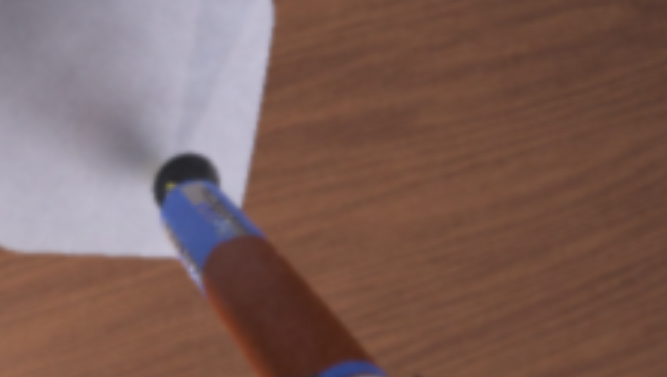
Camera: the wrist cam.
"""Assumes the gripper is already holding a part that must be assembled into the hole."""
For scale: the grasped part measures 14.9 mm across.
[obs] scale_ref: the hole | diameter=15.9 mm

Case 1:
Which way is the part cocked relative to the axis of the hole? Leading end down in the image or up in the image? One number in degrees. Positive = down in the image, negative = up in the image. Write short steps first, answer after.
Leading end at (171, 186)
50 mm back along its center line: (247, 281)
If it were straight, that would be at (259, 294)
The difference has a component of 12.8 px up in the image
At about 5.42 px/mm, that's 12.8 / 5.42 = 2.4 mm
Its back end leans asin(2.4 / 50) = 3° that way, so its leading end points down in the image
Answer: 3
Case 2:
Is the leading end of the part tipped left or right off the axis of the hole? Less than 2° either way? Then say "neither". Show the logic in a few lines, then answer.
Leading end at (171, 186)
50 mm back along its center line: (247, 281)
If it were straight, that would be at (259, 294)
The difference has a component of 14.7 px left
At about 5.23 px/mm, that's 14.7 / 5.23 = 2.8 mm
Its back end leans asin(2.8 / 50) = 3° that way, so its leading end points right
Answer: right
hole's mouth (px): (186, 186)
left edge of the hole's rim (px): (153, 185)
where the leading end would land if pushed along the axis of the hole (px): (167, 182)
